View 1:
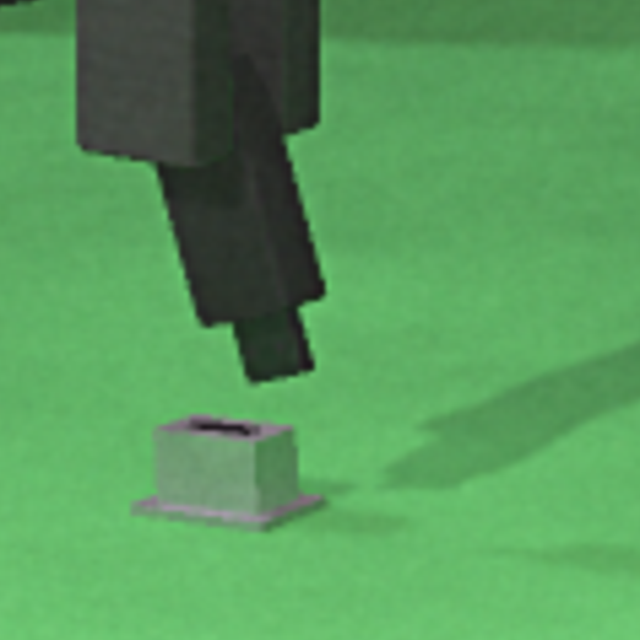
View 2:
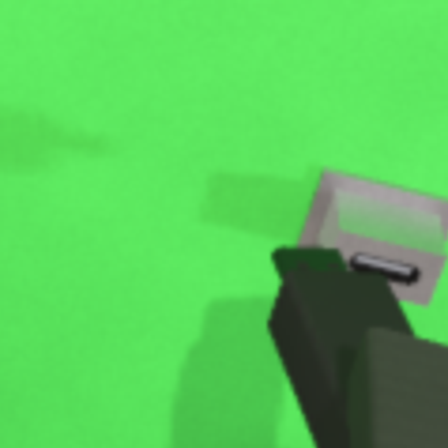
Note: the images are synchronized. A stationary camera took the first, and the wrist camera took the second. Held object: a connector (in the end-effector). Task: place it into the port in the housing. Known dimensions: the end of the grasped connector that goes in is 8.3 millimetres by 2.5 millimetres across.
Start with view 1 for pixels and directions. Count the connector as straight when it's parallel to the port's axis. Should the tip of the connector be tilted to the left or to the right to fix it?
The tip should be tilted to the left.
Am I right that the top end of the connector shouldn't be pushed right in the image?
No
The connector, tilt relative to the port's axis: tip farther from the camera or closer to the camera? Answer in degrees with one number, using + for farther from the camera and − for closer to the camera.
-10
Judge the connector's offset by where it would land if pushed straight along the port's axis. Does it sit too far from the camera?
No.
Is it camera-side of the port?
Yes.
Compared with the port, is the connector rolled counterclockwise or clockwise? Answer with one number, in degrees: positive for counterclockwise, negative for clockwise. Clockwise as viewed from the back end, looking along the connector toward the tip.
1
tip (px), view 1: (281, 377)
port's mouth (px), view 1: (224, 428)
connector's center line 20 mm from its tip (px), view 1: (230, 192)
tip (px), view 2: (305, 254)
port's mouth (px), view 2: (384, 269)
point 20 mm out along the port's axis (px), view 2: (403, 391)
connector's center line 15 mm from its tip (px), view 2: (350, 353)
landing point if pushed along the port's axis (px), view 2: (302, 211)
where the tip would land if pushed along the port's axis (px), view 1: (285, 450)
